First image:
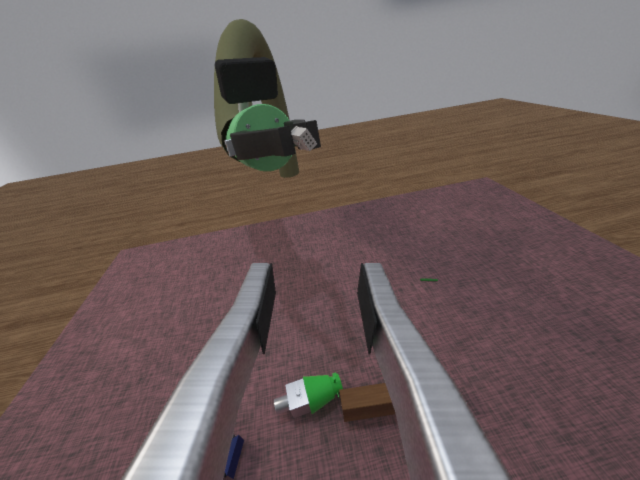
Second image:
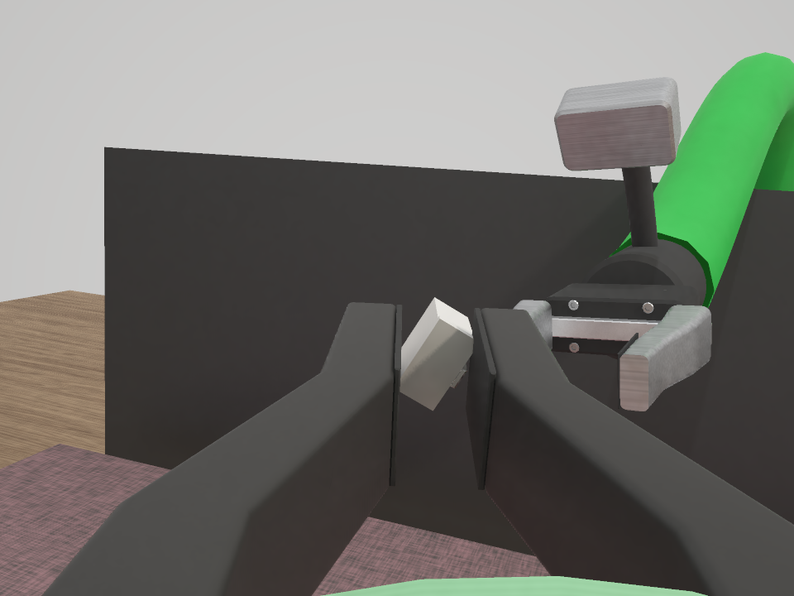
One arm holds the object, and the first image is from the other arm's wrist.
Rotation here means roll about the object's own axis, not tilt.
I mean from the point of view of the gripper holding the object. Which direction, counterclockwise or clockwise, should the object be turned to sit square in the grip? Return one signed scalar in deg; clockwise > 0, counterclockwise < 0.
-29.3

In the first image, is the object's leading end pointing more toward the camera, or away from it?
Toward
